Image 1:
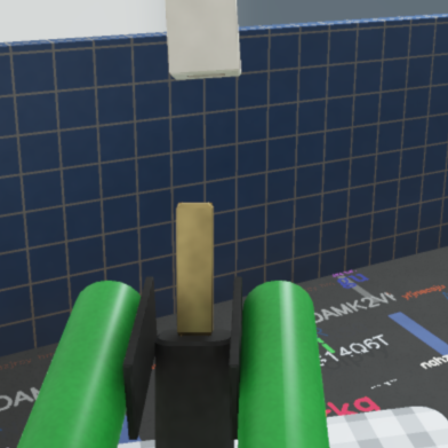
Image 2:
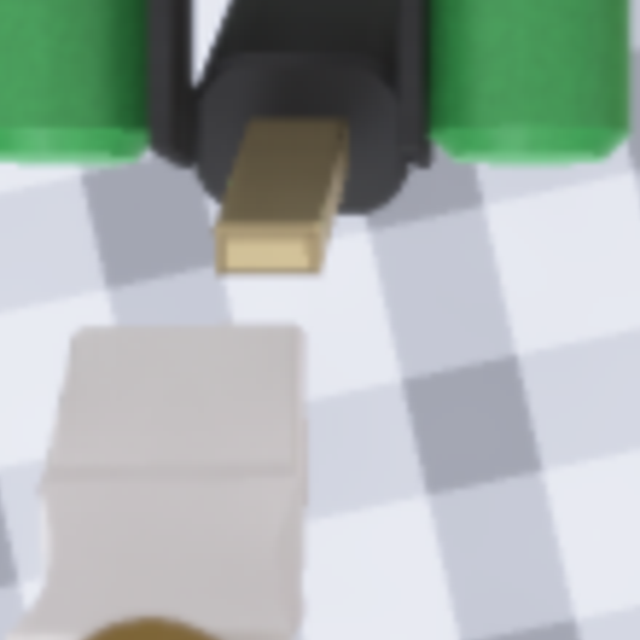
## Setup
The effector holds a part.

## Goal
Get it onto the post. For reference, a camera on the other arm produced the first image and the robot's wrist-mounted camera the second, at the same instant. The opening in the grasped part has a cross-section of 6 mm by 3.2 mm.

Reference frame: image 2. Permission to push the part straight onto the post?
Not yet. Swing the part's tail end 4 deg left, pivoting on its leading end. Move the part 1.5 mm right and 1.1 mm toward the camera. Then slide it straight on.
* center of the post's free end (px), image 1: (195, 202)
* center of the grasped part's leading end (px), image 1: (206, 75)
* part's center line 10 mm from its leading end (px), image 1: (202, 12)
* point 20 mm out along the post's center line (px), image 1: (195, 76)
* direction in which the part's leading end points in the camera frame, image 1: [0.06, 1.00, 0.01]
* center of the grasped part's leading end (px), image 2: (190, 403)
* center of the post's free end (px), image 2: (266, 255)
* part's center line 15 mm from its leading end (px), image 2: (175, 527)
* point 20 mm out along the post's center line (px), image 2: (228, 389)
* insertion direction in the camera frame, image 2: [0.07, -0.33, 0.94]
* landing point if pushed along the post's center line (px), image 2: (233, 266)
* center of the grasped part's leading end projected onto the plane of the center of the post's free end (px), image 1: (206, 202)

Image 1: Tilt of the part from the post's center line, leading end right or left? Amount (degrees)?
4 deg right

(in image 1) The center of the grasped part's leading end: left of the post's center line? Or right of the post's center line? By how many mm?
1.8 mm right

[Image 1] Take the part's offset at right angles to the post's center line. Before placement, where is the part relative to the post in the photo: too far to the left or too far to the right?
It's too far to the right.
